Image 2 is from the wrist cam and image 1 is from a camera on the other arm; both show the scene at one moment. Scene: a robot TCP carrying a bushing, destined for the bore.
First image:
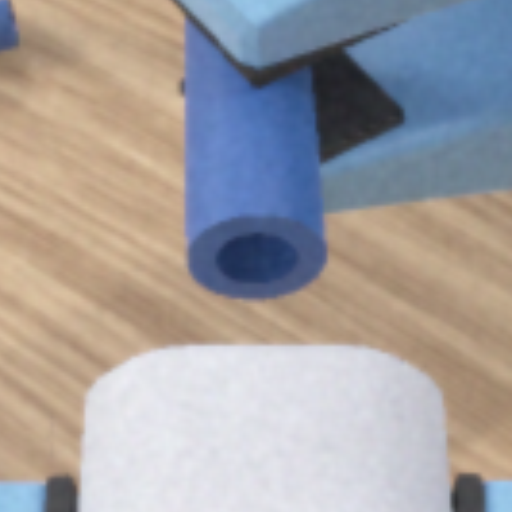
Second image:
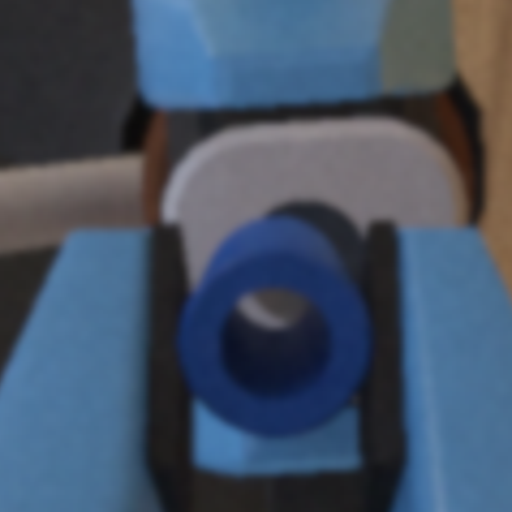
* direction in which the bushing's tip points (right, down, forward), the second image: [0.03, -0.13, 0.99]
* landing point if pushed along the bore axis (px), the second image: (278, 264)
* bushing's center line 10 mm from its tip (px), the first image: (252, 165)
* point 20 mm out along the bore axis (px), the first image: (256, 216)
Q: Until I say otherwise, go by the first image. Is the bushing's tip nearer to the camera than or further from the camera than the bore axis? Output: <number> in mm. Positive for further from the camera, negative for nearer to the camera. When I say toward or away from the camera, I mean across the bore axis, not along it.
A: -2.5
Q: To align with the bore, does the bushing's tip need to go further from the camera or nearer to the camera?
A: further
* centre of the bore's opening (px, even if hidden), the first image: (257, 425)
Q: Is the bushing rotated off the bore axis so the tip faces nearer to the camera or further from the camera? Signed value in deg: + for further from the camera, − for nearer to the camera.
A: -1
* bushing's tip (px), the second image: (275, 286)
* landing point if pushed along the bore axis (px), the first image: (257, 409)
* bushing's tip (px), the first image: (256, 259)
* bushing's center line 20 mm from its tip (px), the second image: (275, 318)
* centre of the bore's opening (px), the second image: (305, 262)
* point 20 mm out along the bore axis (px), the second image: (306, 295)
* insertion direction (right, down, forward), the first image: [-0.01, 0.93, -0.36]
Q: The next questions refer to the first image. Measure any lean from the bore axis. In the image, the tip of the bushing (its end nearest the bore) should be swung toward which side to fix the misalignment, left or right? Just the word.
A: left
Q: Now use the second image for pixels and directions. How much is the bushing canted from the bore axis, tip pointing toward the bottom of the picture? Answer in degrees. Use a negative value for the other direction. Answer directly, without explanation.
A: 2
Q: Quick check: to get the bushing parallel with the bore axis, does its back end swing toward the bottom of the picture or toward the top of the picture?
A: down
